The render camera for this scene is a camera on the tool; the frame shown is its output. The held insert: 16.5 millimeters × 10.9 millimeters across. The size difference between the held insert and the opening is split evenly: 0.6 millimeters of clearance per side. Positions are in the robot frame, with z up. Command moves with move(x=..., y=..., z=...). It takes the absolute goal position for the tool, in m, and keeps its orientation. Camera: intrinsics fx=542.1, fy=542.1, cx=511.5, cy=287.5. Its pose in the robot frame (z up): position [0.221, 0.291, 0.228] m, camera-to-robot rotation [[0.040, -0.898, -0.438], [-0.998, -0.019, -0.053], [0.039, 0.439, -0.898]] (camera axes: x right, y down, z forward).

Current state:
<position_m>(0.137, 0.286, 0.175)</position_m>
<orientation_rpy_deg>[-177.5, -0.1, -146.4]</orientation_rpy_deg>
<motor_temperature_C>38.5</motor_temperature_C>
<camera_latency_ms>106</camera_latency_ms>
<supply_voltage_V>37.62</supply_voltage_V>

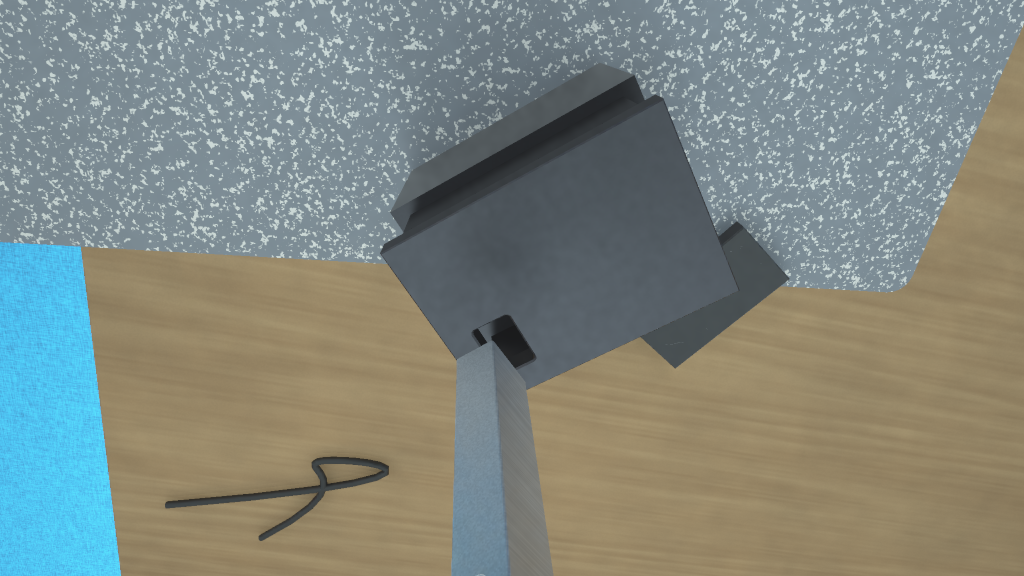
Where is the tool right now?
(0.137, 0.286, 0.175)
